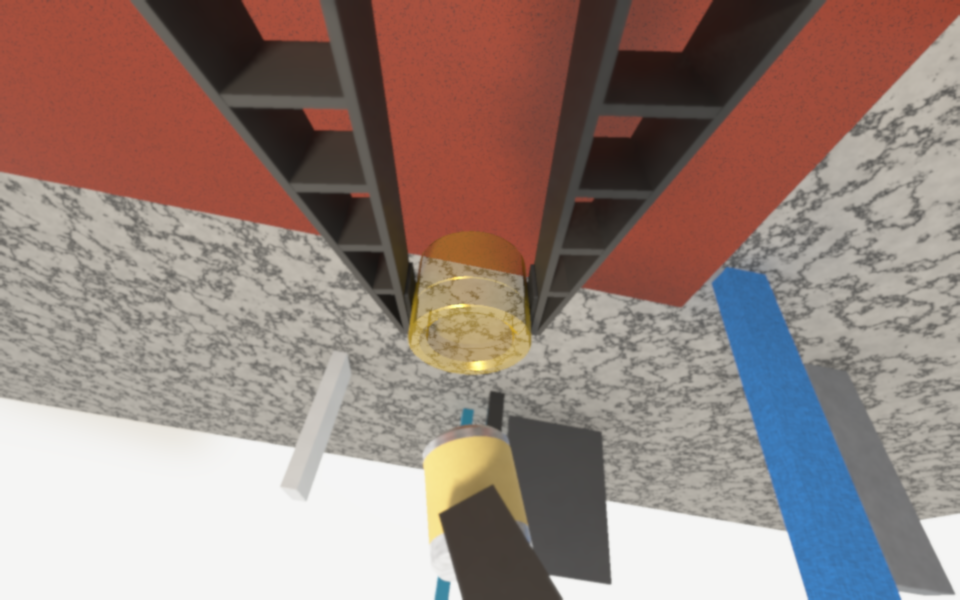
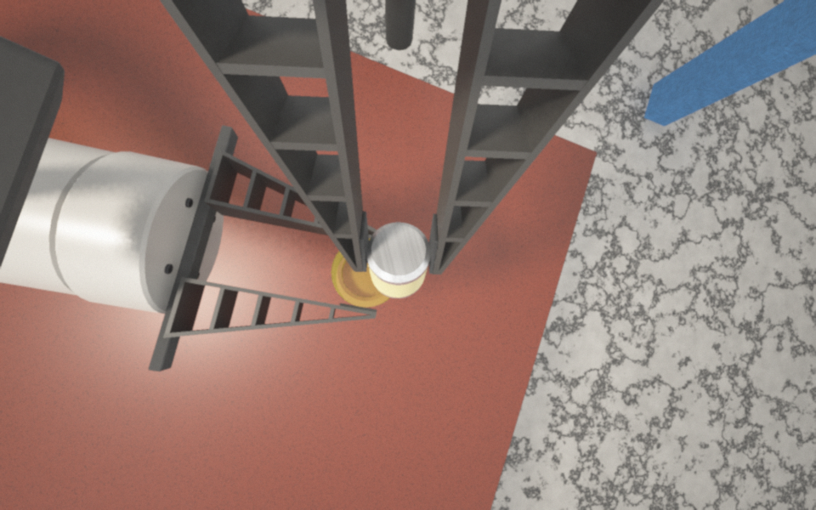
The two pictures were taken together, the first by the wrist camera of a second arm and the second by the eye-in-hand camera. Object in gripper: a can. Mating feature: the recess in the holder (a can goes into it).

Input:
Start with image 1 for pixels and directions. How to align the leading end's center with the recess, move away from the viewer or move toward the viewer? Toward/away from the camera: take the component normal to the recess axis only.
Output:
toward
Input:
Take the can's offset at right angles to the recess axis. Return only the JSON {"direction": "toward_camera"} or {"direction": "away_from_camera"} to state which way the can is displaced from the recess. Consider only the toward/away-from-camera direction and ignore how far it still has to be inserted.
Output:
{"direction": "away_from_camera"}
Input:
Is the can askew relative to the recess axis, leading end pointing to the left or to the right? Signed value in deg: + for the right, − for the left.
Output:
-10
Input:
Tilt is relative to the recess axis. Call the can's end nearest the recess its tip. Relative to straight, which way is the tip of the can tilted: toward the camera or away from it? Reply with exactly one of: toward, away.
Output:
away
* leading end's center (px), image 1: (465, 443)
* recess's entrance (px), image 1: (469, 344)
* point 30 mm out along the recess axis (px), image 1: (466, 445)
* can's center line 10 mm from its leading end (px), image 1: (470, 478)
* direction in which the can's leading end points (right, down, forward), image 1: [-0.16, -0.68, 0.71]
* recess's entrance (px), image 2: (366, 271)
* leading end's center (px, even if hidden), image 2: (397, 273)
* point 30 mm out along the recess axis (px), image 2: (366, 264)
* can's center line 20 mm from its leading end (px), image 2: (398, 259)
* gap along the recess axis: 24.1 mm
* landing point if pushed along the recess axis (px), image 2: (393, 277)
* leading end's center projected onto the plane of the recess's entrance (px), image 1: (468, 369)
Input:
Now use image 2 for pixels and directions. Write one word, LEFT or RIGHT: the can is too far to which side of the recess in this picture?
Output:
RIGHT
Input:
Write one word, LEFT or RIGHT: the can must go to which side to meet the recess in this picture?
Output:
LEFT
